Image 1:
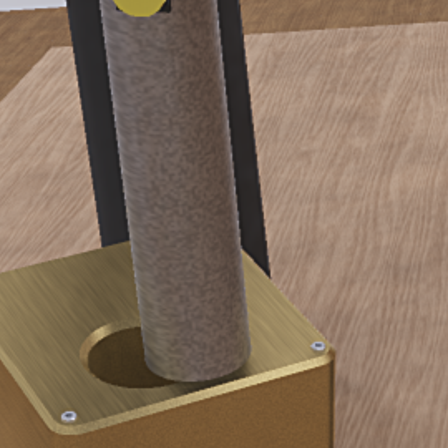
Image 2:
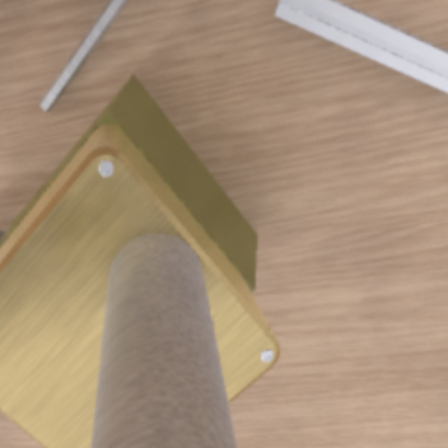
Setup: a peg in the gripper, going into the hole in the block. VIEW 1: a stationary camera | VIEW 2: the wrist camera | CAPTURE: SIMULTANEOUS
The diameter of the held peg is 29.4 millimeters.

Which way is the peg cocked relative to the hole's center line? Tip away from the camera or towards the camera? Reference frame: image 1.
Towards
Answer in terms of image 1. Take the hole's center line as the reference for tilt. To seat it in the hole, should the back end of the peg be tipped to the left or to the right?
right
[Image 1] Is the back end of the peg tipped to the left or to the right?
left
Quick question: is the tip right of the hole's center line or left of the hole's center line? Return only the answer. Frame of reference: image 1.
Right
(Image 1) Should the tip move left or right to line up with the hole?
Left
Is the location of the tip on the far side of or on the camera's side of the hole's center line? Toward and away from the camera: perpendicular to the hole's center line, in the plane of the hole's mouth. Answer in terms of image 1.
Camera's side
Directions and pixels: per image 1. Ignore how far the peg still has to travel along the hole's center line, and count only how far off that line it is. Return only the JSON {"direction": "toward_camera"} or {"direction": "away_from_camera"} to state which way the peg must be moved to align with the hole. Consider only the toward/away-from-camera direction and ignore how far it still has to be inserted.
{"direction": "away_from_camera"}
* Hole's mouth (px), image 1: (144, 351)
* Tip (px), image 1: (198, 353)
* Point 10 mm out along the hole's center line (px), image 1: (143, 321)
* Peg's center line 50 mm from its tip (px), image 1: (180, 192)
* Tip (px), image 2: (155, 284)
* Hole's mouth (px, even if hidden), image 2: (159, 333)
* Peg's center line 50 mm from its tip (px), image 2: (159, 361)
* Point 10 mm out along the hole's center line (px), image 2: (160, 344)
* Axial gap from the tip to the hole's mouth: 1.5 mm
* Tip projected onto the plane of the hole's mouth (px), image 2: (155, 283)
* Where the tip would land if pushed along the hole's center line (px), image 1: (198, 358)
